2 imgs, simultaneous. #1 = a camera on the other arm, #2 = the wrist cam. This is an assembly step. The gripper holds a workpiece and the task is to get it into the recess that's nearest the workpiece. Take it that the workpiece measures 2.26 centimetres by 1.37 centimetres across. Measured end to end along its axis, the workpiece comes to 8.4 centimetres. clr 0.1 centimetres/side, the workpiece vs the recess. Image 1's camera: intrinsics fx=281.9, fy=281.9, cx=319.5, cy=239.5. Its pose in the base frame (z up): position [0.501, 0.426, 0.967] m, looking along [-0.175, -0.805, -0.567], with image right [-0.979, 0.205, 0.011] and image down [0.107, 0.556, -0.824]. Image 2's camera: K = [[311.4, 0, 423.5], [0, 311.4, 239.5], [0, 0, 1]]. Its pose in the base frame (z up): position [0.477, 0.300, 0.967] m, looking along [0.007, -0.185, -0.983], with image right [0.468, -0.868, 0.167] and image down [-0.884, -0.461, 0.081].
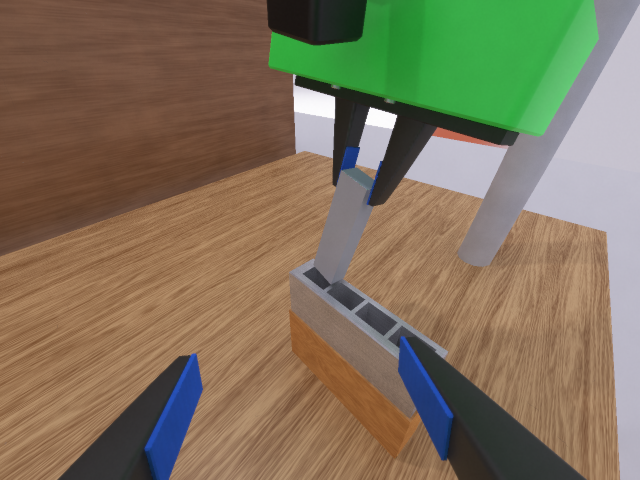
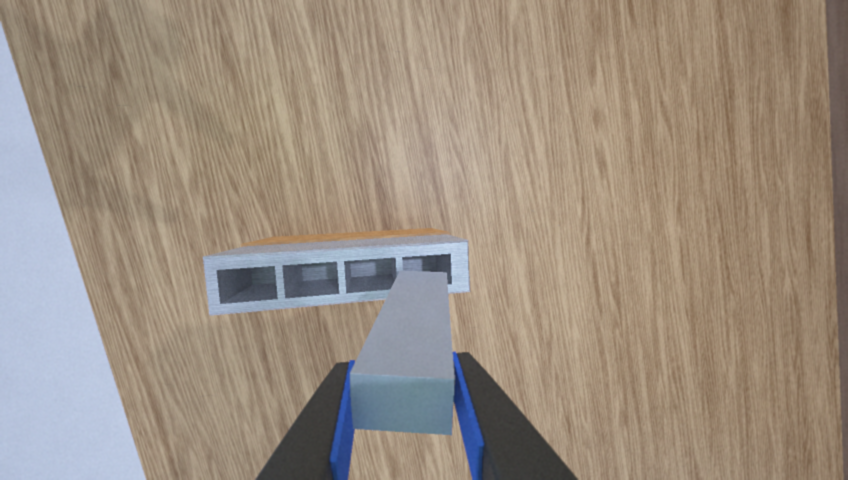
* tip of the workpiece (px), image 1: [328, 271]
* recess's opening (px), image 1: [319, 276]
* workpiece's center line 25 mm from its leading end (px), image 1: [336, 248]
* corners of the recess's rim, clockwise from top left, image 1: [302, 273], [316, 265], [337, 280], [323, 289]
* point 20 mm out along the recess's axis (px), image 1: [320, 257]
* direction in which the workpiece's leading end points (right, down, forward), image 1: [-0.22, 0.74, 0.64]
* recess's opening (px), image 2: [427, 270]
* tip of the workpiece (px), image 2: [422, 285]
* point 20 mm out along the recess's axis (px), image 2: [435, 279]
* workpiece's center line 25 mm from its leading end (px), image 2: [419, 304]
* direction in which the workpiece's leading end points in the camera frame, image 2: [0.05, -0.17, 0.98]
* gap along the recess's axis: 4.3 mm
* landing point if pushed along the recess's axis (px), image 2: [421, 283]
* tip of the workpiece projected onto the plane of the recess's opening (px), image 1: [328, 275]
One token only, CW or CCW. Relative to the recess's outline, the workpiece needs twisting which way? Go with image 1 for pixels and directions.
CCW
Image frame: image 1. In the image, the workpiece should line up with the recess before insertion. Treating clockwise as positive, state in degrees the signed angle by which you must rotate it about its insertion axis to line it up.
-4°
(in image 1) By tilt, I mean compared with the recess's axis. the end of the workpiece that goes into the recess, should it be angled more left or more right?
right
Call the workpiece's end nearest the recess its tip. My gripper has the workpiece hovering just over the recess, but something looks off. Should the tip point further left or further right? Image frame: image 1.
Further right.
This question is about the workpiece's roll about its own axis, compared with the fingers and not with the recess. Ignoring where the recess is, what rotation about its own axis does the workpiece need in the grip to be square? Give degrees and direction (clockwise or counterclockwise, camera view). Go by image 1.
4° counterclockwise
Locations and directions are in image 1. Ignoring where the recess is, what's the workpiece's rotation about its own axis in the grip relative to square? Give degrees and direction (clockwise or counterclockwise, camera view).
4° clockwise
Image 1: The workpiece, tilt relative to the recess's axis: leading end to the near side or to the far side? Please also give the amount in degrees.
6° to the far side
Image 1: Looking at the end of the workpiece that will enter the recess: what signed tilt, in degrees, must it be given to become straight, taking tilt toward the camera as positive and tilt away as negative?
6°
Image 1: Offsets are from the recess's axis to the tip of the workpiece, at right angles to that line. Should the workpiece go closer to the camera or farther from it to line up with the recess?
Closer
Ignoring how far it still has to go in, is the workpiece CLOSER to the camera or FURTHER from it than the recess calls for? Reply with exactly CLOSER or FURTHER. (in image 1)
FURTHER
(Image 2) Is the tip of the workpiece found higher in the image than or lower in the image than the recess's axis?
lower
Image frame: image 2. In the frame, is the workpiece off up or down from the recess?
down
